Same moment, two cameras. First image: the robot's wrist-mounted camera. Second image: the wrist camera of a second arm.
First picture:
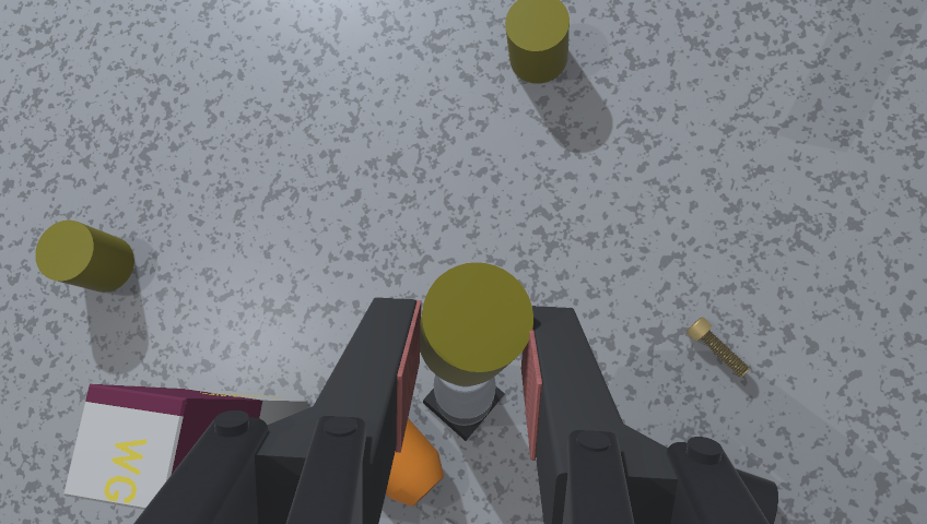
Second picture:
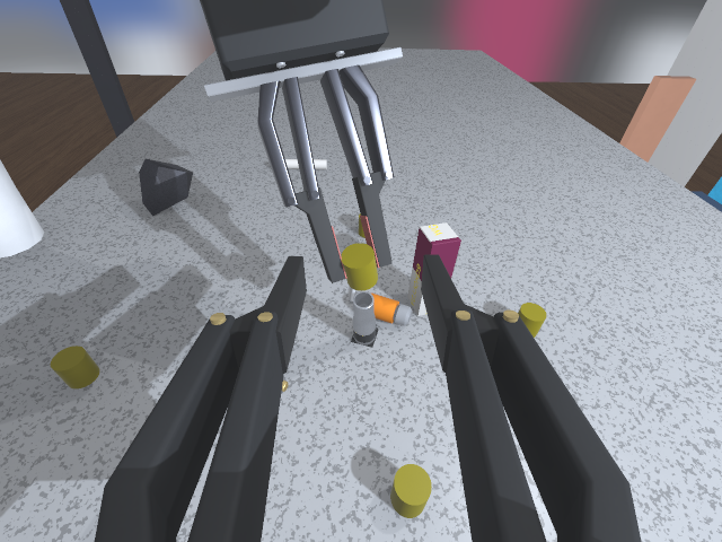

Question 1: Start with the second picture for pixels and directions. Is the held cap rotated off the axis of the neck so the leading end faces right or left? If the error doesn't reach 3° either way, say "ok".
right

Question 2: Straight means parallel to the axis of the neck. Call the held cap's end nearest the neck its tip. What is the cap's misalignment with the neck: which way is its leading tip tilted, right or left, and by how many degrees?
Right, 7 degrees

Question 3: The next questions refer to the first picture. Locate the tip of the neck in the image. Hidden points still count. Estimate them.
[465, 361]

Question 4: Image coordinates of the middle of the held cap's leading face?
[465, 337]

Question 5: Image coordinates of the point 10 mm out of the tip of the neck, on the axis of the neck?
[465, 353]

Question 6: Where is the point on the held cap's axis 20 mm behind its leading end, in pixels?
[475, 320]

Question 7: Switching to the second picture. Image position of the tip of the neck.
[363, 299]

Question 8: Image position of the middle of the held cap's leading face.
[362, 278]

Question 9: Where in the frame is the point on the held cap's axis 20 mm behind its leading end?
[358, 260]

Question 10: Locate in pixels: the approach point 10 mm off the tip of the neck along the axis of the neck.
[363, 292]

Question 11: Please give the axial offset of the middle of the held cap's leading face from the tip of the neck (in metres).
0.0272 m

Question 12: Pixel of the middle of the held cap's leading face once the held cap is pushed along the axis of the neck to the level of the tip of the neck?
[363, 299]

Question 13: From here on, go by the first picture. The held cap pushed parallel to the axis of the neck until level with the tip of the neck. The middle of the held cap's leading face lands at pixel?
[465, 362]
